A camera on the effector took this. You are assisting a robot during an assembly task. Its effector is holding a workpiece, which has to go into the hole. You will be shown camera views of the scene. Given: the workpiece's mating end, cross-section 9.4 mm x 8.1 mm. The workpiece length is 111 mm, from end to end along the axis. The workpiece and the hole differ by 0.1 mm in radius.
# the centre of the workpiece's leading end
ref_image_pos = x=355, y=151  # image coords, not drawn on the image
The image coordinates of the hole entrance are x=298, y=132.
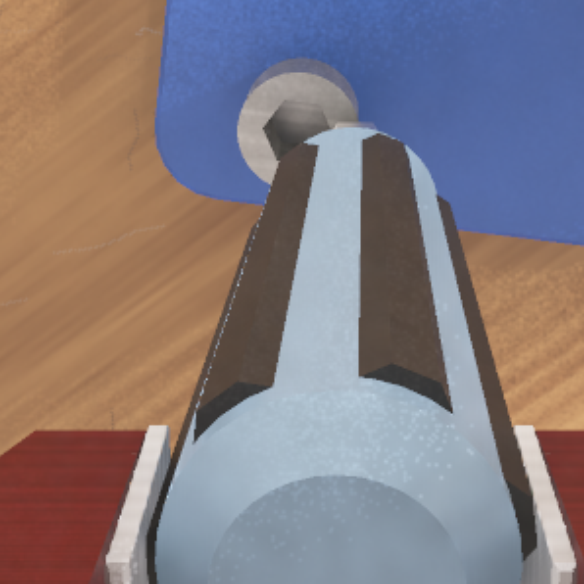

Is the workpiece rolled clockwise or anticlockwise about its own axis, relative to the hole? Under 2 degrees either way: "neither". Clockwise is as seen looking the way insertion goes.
Anticlockwise
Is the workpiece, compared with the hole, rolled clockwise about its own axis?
No
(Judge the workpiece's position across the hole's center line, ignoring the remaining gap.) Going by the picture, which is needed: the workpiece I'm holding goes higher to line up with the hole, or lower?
higher
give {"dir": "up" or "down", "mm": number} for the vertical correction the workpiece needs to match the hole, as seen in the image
{"dir": "up", "mm": 2.2}
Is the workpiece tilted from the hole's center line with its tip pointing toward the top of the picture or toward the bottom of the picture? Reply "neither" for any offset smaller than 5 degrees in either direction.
neither
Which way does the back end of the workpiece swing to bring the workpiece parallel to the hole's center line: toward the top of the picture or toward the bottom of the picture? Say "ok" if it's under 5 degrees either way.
ok
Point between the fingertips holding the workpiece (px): x=340, y=494
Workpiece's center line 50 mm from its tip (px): x=351, y=253
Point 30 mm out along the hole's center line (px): x=287, y=190
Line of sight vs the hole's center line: 13 degrees
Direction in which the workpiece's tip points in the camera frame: [0.02, -0.21, 0.98]
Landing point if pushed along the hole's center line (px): x=355, y=148
